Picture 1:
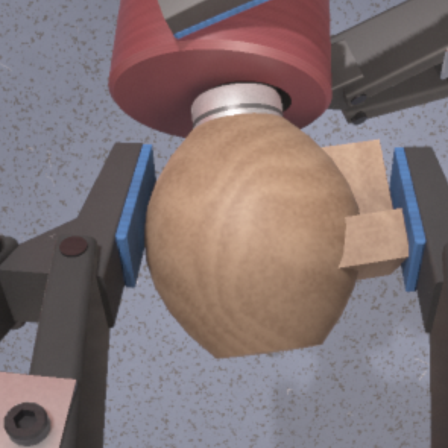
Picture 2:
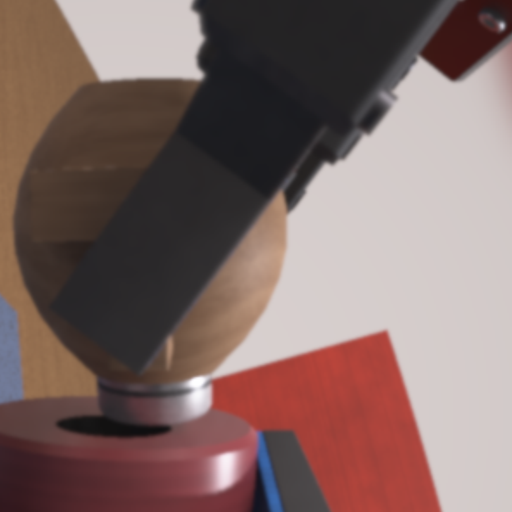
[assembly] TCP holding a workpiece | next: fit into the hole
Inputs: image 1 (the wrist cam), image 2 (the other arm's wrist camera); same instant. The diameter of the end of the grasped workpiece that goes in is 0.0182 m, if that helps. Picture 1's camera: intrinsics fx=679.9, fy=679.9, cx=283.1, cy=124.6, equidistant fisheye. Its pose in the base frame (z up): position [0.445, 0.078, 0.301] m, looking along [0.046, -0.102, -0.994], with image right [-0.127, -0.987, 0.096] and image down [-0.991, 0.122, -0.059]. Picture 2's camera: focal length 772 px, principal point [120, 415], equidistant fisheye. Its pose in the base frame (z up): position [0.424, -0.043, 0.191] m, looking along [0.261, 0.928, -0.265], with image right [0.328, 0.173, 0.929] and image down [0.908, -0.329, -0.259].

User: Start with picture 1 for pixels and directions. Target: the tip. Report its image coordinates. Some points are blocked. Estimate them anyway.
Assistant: [235, 101]

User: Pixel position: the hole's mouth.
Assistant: [248, 101]

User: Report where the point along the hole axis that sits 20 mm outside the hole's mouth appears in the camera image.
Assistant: [245, 190]

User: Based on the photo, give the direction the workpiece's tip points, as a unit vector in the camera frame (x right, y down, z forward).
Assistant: [-0.14, -0.93, 0.34]

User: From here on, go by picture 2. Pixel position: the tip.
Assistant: [154, 407]

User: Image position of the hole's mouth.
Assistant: [113, 425]

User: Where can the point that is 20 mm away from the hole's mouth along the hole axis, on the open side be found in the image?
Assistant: [119, 298]

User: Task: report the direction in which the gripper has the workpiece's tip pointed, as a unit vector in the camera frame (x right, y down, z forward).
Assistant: [0.03, 0.95, 0.32]

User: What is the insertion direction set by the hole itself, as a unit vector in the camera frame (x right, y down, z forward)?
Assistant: [-0.04, 0.98, 0.18]

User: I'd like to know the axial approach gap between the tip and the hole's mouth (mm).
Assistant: 3.0

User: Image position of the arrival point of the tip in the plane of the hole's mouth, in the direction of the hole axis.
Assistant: [153, 425]

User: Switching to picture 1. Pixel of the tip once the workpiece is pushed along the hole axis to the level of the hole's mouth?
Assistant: [236, 87]

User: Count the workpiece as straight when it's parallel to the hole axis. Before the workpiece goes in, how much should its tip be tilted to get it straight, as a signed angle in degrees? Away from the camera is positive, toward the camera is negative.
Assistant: +3°

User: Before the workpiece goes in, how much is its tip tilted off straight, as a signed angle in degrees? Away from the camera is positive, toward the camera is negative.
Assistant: -3°

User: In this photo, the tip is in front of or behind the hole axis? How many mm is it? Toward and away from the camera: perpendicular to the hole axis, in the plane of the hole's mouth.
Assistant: 6.0 mm in front

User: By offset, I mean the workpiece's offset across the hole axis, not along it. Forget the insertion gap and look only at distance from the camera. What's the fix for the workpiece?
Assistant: Move it away from the camera.

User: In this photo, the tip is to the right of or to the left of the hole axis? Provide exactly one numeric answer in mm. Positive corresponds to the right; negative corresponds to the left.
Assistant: -2.6

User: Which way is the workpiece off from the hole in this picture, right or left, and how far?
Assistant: Left, 2.6 mm

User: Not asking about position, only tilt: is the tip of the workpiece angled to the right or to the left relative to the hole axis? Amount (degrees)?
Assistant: 9° left

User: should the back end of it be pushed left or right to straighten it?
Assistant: left

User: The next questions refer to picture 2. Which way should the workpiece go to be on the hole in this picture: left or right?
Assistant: left
